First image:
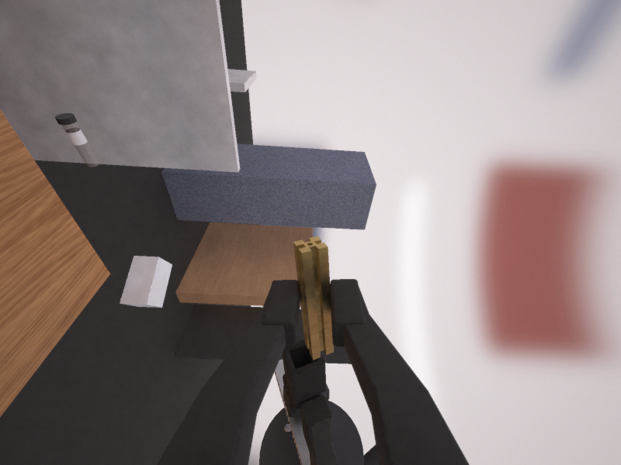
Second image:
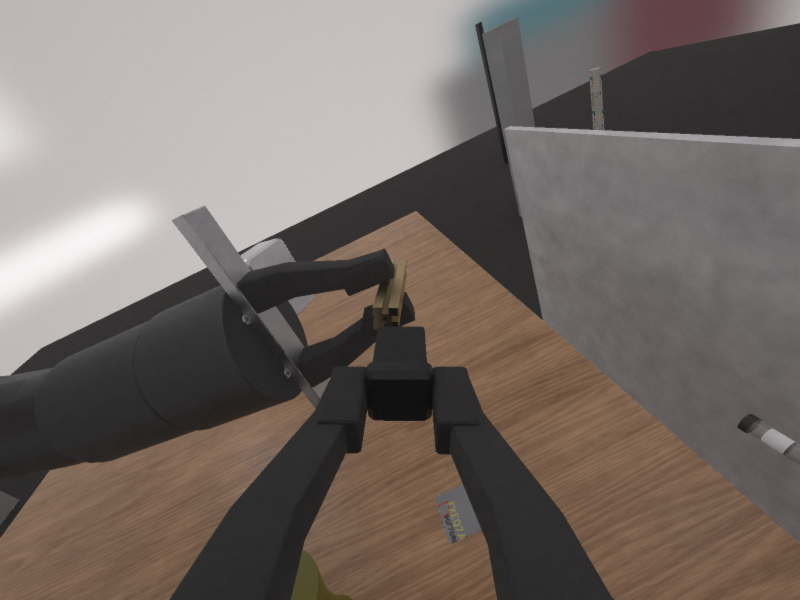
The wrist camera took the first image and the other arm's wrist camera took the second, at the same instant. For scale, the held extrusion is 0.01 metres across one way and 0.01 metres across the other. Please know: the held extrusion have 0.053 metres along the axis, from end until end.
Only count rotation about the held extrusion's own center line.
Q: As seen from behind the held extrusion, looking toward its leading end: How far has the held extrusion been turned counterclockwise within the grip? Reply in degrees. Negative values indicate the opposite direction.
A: 23
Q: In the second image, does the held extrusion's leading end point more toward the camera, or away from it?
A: Toward
